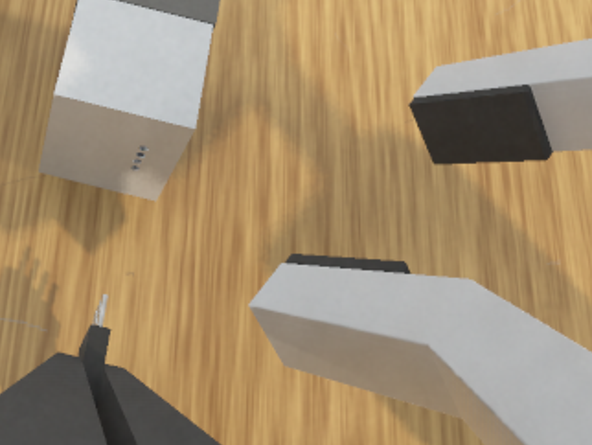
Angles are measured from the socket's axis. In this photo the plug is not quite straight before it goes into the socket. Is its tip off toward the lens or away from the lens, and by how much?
Away from the lens, 5°
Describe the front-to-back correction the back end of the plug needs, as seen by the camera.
Leaning away from the camera
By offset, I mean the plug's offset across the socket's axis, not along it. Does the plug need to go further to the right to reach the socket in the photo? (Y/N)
Y
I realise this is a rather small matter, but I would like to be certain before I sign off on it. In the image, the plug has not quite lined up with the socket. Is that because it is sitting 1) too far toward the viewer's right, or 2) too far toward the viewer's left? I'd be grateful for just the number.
2
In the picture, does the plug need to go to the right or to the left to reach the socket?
It needs to go to the right.
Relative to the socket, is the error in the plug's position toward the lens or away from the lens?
Away from the lens
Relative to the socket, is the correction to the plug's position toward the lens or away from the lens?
Toward the lens
